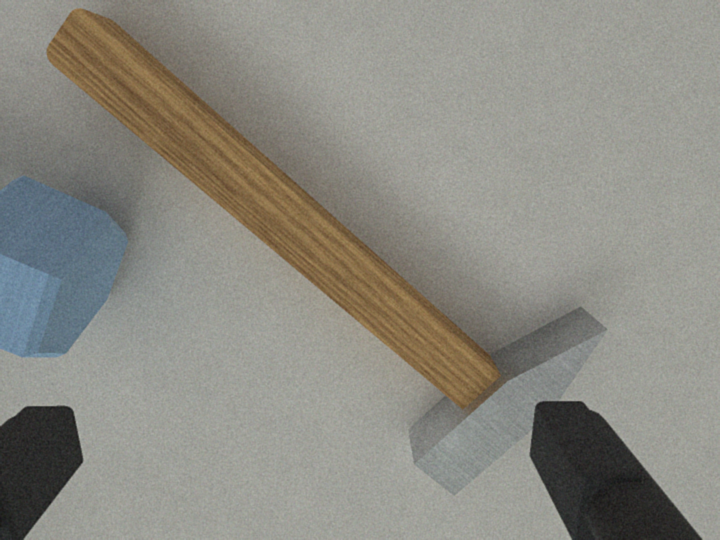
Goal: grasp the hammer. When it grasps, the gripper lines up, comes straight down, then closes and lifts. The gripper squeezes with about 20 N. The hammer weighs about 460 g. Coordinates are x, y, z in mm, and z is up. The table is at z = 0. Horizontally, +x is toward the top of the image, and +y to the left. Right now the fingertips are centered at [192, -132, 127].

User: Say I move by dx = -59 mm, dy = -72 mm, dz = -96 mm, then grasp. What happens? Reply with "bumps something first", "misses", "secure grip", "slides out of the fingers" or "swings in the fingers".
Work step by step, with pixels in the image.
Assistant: Open fingertips: [395, 413] and [610, 410]
Their height above the table: 31 mm
Way in: clear.
Between the pads: nothing. They close 6 mm short of it.
Answer: misses

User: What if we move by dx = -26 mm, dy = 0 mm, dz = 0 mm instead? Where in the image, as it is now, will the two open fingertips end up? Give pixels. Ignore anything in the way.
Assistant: [100, 537] and [519, 532]

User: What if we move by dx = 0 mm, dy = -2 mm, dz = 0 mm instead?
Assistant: [91, 434] and [542, 430]

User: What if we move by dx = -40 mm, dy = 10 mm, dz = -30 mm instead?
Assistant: [122, 490] and [444, 487]

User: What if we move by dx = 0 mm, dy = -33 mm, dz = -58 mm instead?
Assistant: [285, 318] and [574, 316]
